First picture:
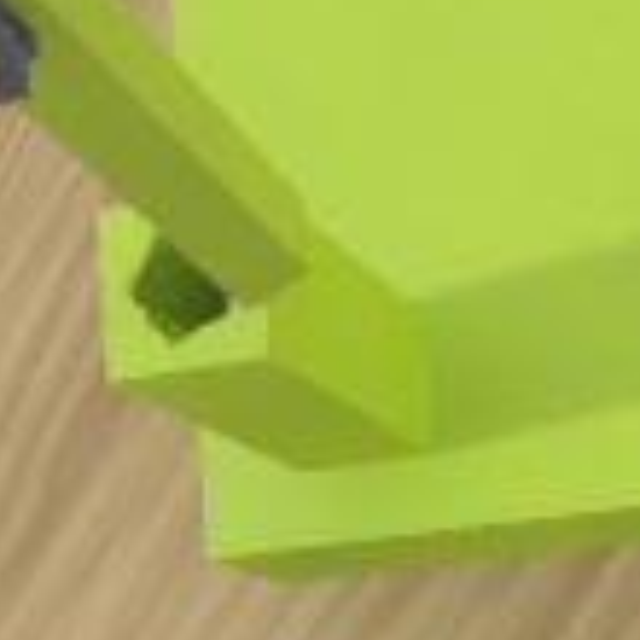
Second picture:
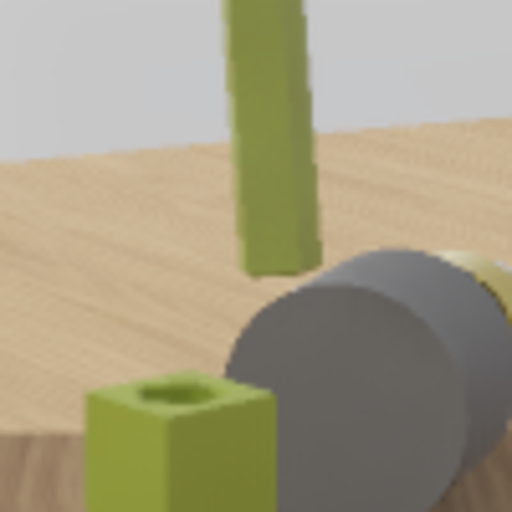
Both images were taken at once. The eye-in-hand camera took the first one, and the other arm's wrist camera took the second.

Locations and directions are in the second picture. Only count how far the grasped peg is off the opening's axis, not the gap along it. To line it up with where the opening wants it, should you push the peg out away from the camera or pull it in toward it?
Pull in

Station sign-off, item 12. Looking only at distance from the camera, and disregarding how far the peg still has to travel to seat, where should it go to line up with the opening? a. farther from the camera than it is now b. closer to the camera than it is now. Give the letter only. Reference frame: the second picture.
b

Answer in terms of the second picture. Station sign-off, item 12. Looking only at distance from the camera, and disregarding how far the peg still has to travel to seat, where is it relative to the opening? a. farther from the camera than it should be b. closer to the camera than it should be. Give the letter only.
a

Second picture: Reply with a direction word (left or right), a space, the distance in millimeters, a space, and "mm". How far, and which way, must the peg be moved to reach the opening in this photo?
left 10.2 mm

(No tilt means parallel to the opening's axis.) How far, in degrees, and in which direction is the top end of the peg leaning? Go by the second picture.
4° to the left

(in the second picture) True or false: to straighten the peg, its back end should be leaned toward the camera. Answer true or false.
true

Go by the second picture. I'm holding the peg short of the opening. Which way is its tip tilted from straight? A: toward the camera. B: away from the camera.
A
